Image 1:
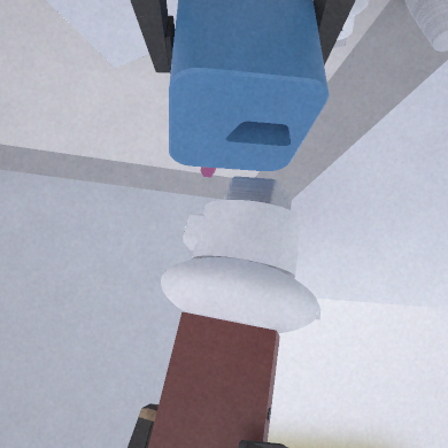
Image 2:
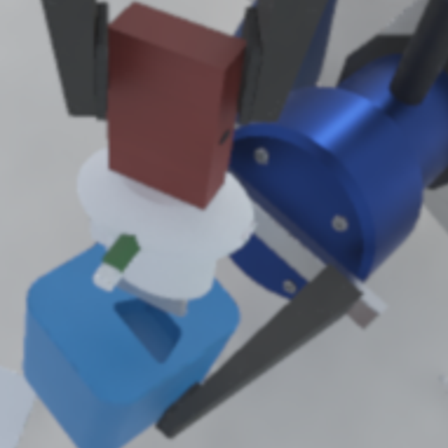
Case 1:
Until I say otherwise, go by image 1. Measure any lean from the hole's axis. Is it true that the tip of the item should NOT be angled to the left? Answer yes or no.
no

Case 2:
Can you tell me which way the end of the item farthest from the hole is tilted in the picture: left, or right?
Left

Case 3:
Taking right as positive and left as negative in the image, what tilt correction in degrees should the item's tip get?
-11.2°

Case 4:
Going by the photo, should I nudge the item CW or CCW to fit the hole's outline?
Nudge it 20.3° CW.

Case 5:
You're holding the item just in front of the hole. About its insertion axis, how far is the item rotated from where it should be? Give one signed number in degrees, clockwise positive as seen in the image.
-20.3°

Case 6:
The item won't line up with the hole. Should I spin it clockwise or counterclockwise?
Spin it 20.3° clockwise.

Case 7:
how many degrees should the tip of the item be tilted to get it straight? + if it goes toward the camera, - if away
+2.4°

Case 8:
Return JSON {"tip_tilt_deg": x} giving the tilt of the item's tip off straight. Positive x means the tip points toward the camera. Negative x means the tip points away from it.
{"tip_tilt_deg": -2.4}

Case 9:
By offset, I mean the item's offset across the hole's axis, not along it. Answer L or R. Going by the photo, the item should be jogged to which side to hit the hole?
R

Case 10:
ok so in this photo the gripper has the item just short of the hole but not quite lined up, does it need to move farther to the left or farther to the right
farther to the right
